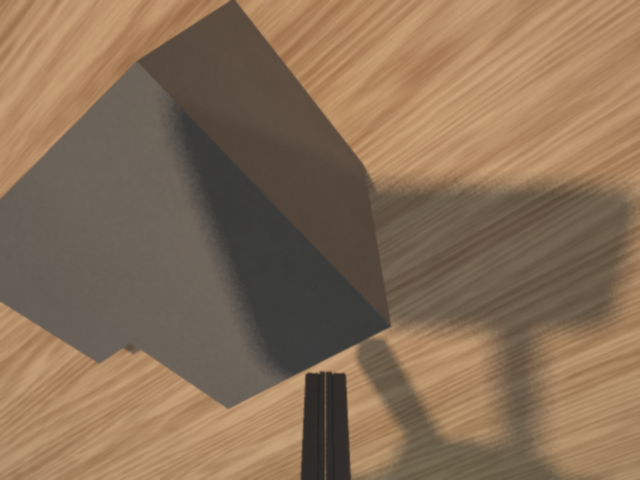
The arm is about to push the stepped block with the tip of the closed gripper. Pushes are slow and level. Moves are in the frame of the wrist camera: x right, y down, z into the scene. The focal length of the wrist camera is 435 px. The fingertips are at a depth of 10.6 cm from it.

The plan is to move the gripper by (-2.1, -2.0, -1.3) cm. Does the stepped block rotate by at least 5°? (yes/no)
no

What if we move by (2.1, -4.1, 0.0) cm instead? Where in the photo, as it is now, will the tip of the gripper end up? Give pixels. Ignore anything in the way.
(412, 219)

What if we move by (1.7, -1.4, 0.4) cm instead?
(390, 325)

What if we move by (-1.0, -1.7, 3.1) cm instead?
(291, 300)

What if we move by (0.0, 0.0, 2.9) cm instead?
(324, 355)

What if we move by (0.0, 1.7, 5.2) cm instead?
(323, 384)

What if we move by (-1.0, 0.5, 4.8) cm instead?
(295, 355)

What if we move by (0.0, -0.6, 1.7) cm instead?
(324, 345)
